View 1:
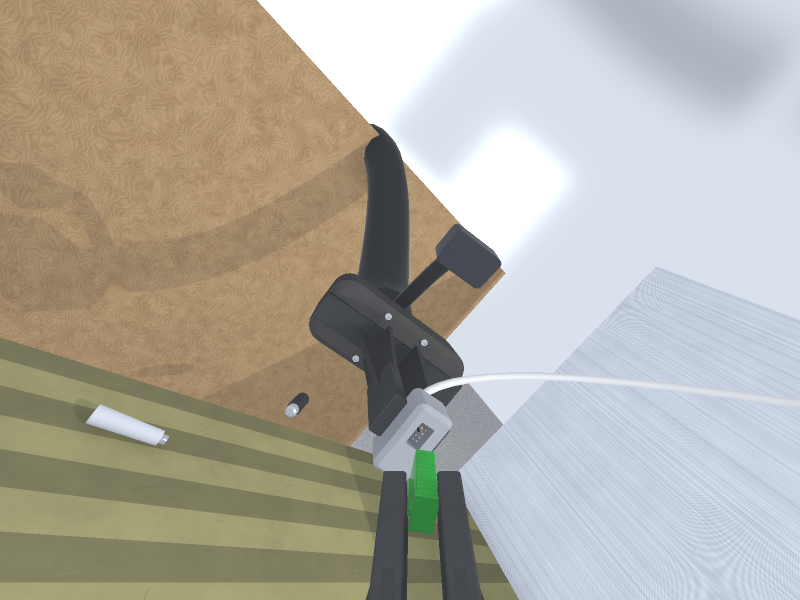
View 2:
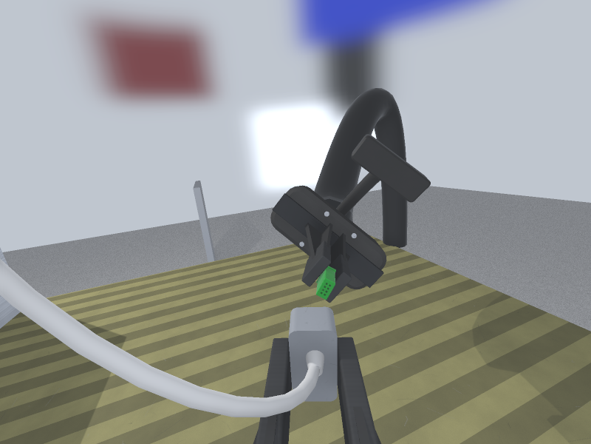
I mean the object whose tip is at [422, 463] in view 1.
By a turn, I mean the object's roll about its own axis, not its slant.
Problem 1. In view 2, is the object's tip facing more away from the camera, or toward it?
Toward
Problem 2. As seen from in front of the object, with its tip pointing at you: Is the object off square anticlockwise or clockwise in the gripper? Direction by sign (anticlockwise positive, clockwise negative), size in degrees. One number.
12
